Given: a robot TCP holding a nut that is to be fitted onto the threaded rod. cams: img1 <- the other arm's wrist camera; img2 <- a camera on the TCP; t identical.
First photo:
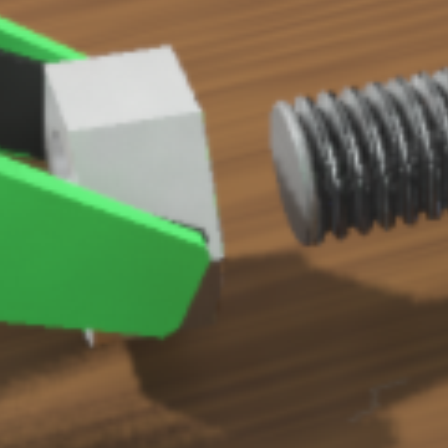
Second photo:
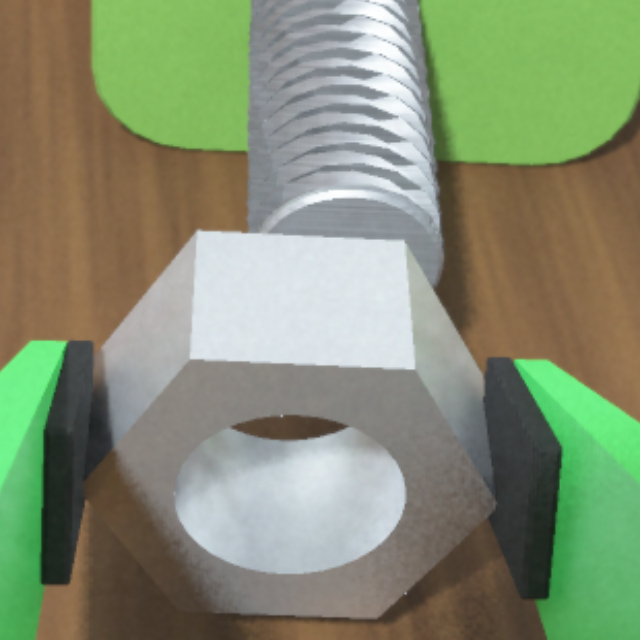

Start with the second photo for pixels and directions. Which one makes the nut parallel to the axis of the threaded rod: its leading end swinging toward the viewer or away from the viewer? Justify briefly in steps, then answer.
Leading end at [289, 365]
10 mm back along its center line: [289, 440]
If it were straight, that would be at [290, 443]
The difference has a component of 3.0 px toward the viewer
At about 7.45 px/mm, that's 3.0 / 7.45 = 0.4 mm
Its rear end leans asin(0.4 / 10) = 2° that way, so its leading end points away from the viewer
So: toward
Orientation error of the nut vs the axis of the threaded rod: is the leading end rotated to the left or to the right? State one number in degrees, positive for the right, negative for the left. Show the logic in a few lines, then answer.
Leading end at [289, 365]
10 mm back along its center line: [289, 440]
If it were straight, that would be at [290, 443]
The difference has a component of 0.7 px to the left
At about 11.04 px/mm, that's 0.7 / 11.04 = 0.1 mm
Its rear end leans asin(0.1 / 10) = 1° that way, so its leading end points to the right
So: 1
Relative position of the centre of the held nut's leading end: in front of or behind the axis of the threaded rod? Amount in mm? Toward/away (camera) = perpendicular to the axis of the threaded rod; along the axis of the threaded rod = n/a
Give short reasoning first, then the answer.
The second photo: leading end at [289, 365], threaded rod at [346, 267]
The first photo: leading end at [194, 186], threaded rod at [288, 175]
Let g be the gap along the axis, d the offset away from the second photo's camera, and s the offset to the right in the second photo
s ≈ -5.9 mm
In the second photo it looks 8.9 mm out along the axis: 0.67 g + 0.74 d + 0.02 s = 8.9
In the first photo it looks 12.5 mm out along the axis: 0.98 g + 0.08 d - 0.17 s = 12.5
Solving: g = 11.6 mm, d = 1.7 mm
So: 1.7 mm behind
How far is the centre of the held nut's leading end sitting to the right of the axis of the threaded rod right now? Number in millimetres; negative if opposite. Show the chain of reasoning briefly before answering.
Leading end at [289, 365], threaded rod at [346, 267]
Gap along the axis ≈ 11.6 mm
Pushed straight on, it lands at [288, 282]
Its miss has a component of 59.4 px to the left
Scale that way ≈ 10.1 px/mm
Offset = 59.4 / 10.1 = 5.9 mm
So: -5.9
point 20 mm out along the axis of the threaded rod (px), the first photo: [138, 205]
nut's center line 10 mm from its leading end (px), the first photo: [119, 198]
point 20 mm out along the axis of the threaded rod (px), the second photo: [354, 416]
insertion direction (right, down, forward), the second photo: [-0.02, -0.68, 0.73]
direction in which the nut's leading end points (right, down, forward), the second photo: [-0.01, -0.65, 0.76]
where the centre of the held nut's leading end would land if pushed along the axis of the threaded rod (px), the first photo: [278, 169]
